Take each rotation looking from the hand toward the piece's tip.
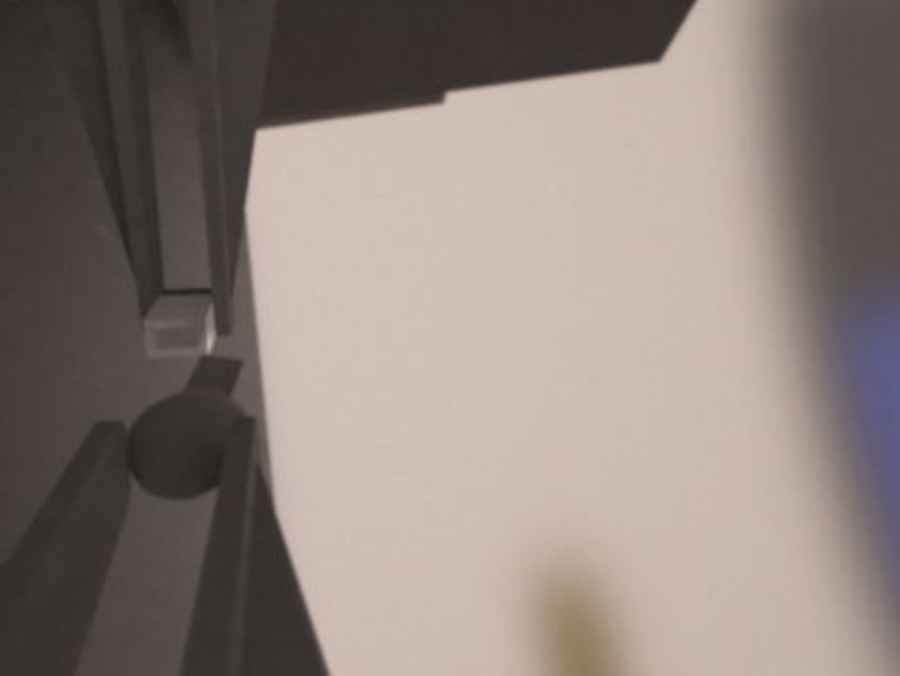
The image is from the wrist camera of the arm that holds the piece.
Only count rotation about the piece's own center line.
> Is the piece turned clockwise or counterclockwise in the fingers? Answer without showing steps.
clockwise
